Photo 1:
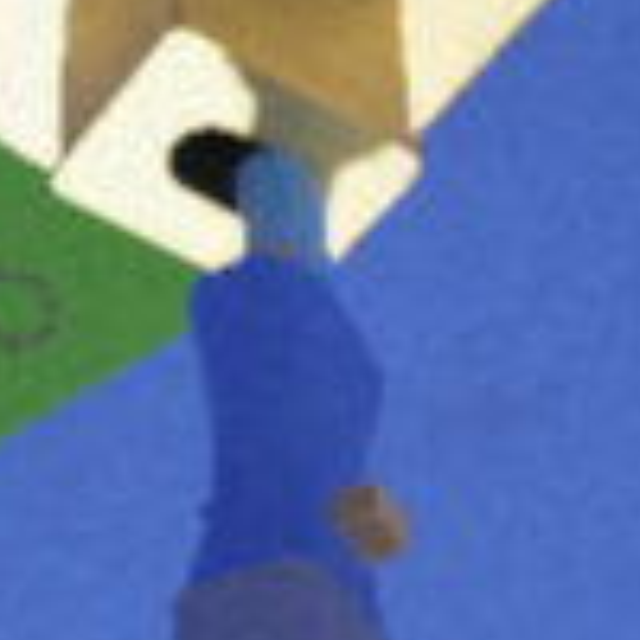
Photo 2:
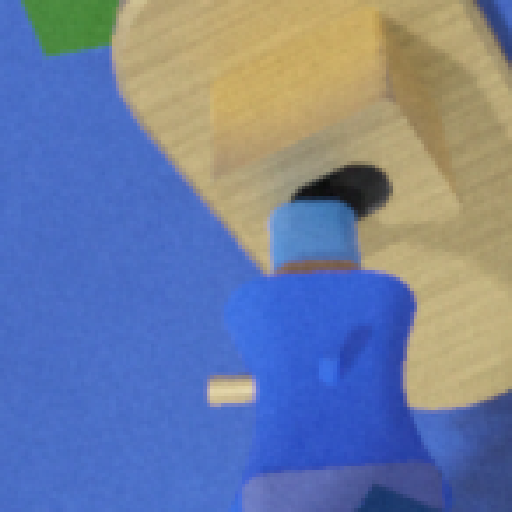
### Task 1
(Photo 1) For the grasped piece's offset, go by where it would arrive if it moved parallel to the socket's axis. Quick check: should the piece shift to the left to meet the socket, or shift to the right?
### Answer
It should shift to the left.

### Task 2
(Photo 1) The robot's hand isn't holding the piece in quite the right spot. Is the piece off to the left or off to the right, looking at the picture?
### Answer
It's off to the right.

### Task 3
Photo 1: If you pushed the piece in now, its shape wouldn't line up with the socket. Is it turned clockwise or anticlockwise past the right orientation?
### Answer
It's turned clockwise past it.

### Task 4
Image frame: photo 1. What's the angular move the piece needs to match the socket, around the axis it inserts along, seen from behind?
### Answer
29.0 degrees counterclockwise

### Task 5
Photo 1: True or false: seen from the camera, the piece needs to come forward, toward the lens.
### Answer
True

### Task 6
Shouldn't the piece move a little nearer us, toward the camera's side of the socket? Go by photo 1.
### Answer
Yes
